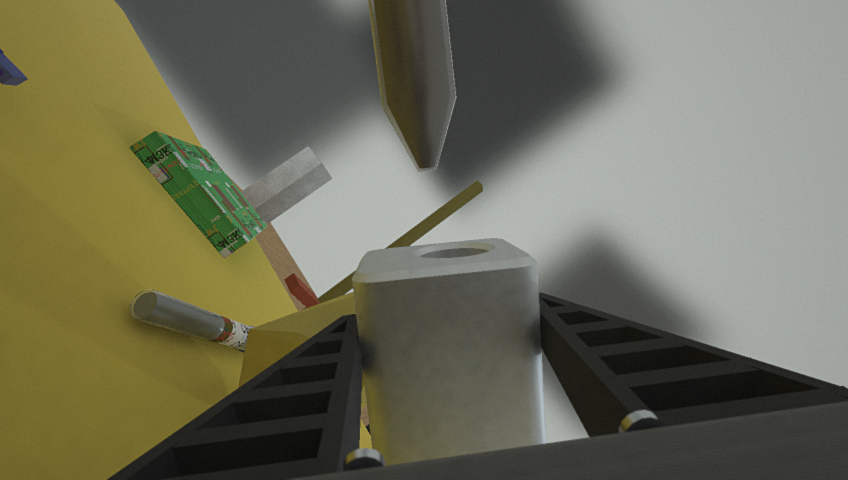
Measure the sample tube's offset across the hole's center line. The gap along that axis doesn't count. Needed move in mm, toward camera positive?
-5.1 mm
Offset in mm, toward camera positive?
5.1 mm
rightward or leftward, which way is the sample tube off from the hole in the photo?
leftward
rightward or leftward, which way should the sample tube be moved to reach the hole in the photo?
rightward
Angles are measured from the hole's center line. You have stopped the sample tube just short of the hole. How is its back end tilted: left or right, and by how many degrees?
Left, 2°
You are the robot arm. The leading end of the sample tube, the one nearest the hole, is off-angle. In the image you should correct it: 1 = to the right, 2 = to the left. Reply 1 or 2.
2
